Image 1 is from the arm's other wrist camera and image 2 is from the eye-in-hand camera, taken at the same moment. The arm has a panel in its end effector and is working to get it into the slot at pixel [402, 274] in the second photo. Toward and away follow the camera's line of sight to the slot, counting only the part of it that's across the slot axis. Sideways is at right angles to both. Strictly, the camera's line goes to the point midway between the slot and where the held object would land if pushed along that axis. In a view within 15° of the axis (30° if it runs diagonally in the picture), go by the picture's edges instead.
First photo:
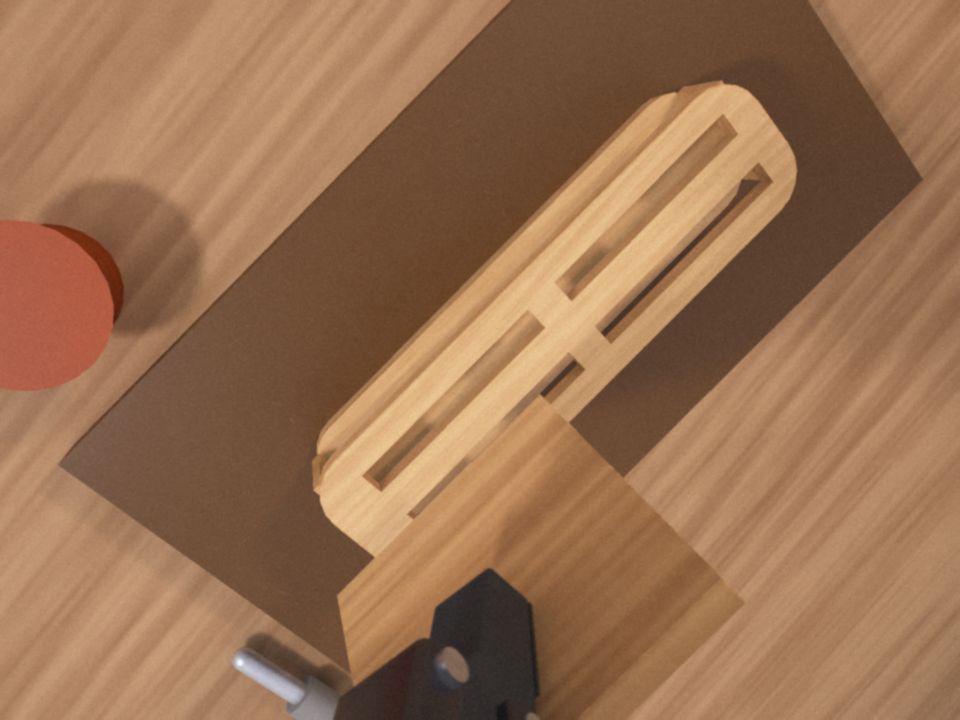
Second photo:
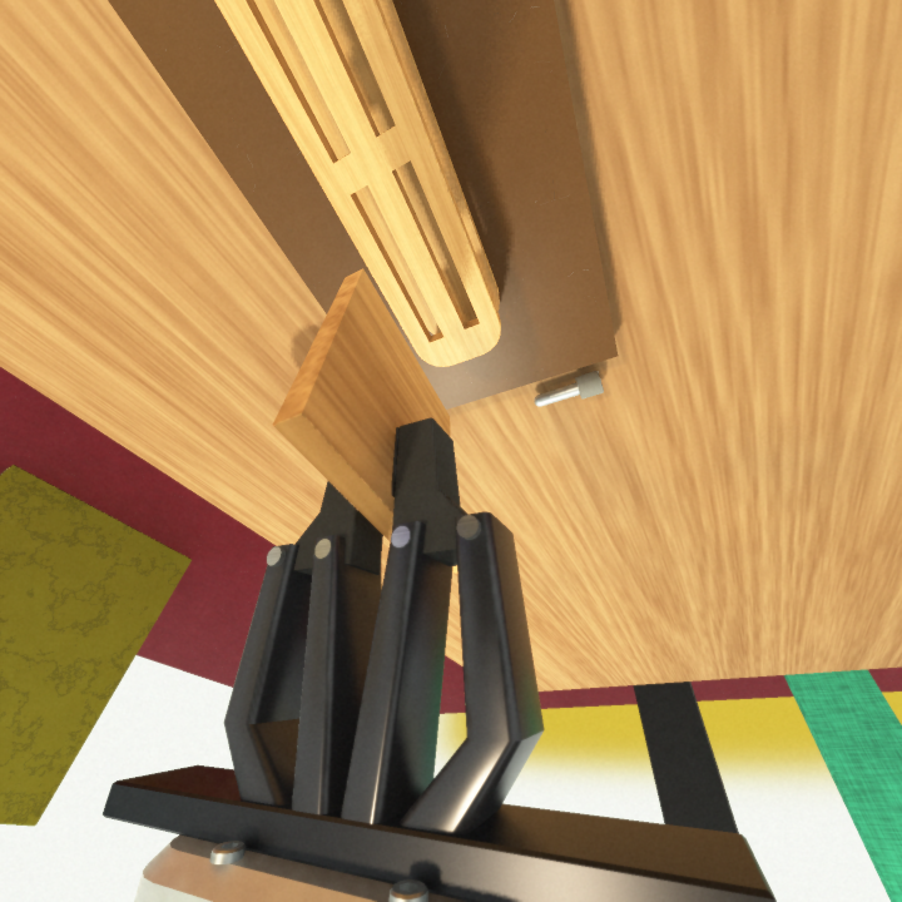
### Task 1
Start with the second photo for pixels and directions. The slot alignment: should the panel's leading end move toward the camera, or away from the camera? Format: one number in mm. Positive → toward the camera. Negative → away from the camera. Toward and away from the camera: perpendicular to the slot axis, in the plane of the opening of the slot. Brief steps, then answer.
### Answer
The second photo: leading end at (404, 356), slot at (402, 274)
The first photo: leading end at (447, 503), slot at (453, 401)
Let g be the gap along the axis, d the offset away from the second photo's camera, and s the offset to the right in the second photo
s ≈ 10.5 mm
In the second photo it looks 24.7 mm out along the axis: 0.4 g + 0.91 d - 0.07 s = 24.7
In the first photo it looks 18.6 mm out along the axis: 0.36 g - 0.51 d + 0.78 s = 18.6
Solving: g = 42.2 mm, d = 9.4 mm
Answer: +9.4

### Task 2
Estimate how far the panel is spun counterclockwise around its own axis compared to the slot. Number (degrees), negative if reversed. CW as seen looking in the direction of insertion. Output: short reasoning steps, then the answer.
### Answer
Across its leading end, its midline runs from (396, 359) to (412, 352)
Matched to the slot, that would run from (396, 359) to (412, 352)
So it's rolled about 0°
Answer: 0

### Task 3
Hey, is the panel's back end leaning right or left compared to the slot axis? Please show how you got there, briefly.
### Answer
Leading end at (404, 356)
50 mm back along its center line: (391, 451)
If it were straight, that would be at (377, 455)
The difference has a component of 11.7 px right
At about 3.71 px/mm, that's 11.7 / 3.71 = 3.2 mm
Its back end leans asin(3.2 / 50) = 4° that way, so its leading end points left
Answer: right

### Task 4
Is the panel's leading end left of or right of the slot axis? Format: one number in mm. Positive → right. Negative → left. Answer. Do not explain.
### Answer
+10.5

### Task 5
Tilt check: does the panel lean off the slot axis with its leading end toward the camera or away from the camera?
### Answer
away
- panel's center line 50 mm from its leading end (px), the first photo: (519, 647)
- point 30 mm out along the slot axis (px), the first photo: (477, 439)
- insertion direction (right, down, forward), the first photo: [-0.23, -0.25, 0.94]
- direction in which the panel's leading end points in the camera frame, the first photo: [-0.28, -0.31, 0.91]
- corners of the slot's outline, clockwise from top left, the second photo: (350, 195), (367, 185), (444, 337), (429, 342)
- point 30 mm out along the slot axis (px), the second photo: (389, 307)
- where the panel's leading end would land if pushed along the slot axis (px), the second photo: (419, 304)
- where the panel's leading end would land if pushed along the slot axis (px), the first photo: (419, 438)

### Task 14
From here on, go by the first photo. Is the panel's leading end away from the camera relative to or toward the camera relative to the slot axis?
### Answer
away

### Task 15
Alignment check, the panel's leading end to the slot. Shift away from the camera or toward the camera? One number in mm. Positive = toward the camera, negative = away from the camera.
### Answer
+4.9
